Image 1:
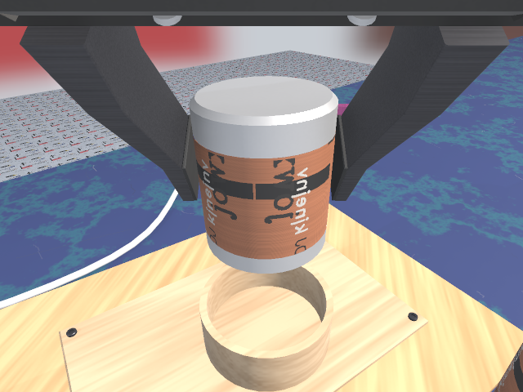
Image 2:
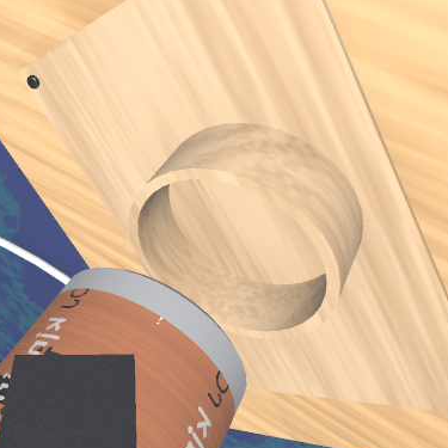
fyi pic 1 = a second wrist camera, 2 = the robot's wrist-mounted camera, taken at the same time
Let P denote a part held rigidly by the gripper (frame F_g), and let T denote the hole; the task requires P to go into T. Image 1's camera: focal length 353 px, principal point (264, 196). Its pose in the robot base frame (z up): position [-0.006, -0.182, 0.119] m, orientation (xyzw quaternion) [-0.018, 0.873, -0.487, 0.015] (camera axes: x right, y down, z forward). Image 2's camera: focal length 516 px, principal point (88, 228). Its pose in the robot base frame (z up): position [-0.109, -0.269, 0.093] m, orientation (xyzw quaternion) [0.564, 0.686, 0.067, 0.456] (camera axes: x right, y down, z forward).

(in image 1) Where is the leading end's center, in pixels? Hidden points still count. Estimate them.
(266, 235)

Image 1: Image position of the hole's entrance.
(266, 297)

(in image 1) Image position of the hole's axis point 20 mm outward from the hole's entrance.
(266, 264)

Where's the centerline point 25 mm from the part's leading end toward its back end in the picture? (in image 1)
(265, 184)

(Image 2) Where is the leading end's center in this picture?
(151, 337)

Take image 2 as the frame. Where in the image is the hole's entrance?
(222, 260)

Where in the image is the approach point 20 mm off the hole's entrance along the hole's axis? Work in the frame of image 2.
(191, 311)

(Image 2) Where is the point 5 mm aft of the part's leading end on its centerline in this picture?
(142, 352)

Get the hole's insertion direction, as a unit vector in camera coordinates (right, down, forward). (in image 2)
[0.55, -0.61, 0.58]

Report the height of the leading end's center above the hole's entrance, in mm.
32.1

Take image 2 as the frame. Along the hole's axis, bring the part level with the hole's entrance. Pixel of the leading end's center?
(206, 254)

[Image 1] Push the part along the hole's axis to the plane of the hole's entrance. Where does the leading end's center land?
(266, 289)

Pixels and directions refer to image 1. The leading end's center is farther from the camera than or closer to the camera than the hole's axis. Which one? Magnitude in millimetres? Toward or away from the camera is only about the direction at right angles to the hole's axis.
4.9 mm farther

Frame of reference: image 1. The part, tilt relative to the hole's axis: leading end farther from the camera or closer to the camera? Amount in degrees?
1° farther

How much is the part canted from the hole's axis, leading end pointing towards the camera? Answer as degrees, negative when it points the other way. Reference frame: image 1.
-1

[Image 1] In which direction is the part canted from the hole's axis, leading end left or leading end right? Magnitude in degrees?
1° right

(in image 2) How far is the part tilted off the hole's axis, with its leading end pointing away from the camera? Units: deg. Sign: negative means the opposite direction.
0
